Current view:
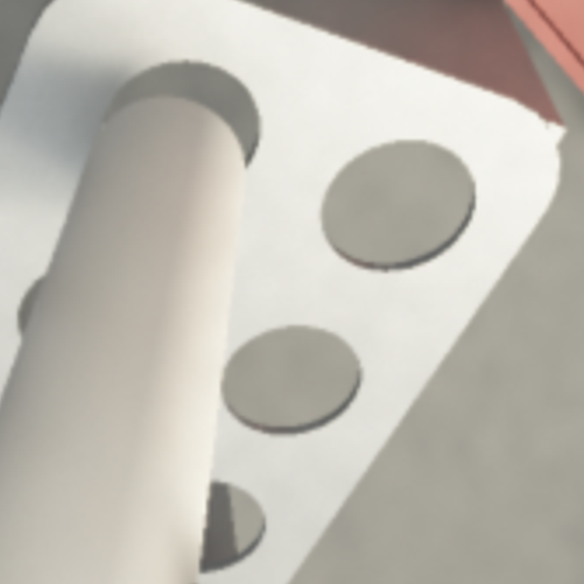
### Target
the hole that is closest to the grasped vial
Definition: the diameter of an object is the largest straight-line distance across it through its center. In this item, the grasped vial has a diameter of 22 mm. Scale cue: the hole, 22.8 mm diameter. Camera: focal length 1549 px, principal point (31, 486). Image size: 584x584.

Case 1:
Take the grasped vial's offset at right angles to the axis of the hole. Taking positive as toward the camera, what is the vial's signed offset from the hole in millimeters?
-1.4 mm
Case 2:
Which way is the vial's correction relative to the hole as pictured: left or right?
Right
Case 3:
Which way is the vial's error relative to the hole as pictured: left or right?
Left
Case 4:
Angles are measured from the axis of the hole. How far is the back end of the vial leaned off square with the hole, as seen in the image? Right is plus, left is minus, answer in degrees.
-7°
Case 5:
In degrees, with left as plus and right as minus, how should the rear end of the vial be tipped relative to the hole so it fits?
-7°
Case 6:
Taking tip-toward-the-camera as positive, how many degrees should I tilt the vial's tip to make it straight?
11 degrees
